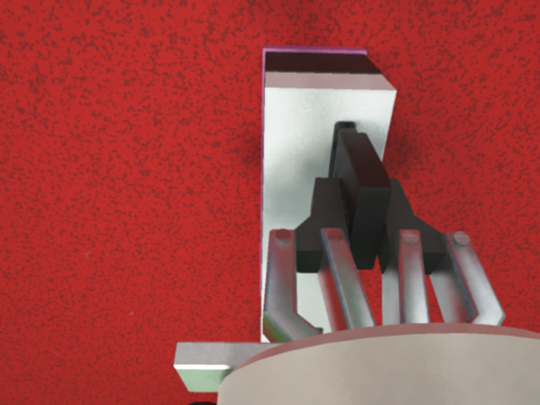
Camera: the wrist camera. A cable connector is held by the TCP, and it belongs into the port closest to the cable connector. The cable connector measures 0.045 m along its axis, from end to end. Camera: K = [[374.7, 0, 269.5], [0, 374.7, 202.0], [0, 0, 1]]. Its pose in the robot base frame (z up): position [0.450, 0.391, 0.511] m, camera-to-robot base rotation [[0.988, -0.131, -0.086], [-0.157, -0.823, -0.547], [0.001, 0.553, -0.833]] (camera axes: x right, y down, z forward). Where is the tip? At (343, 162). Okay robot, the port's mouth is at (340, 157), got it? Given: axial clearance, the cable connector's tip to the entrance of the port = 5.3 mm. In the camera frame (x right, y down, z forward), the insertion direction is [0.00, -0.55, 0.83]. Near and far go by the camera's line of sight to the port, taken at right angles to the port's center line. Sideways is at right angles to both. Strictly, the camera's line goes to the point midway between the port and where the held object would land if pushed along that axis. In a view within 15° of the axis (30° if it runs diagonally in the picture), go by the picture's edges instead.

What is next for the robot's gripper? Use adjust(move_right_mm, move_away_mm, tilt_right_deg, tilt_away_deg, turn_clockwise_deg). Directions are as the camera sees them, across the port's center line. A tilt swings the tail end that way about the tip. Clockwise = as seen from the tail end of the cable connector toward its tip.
adjust(-0.2, 0.0, 0, 0, 0)
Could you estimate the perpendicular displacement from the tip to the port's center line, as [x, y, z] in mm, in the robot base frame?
[-0.1, -0.1, 0.0]
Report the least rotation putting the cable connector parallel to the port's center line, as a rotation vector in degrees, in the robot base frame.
[0, 0, 0]
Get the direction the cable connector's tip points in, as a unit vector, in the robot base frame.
[0.00, 0.00, -1.00]
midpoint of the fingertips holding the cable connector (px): (353, 191)
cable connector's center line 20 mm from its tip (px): (352, 188)
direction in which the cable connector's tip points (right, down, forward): [0.00, -0.55, 0.83]
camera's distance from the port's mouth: 16.0 cm
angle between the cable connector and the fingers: 17°
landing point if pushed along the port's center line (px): (341, 156)
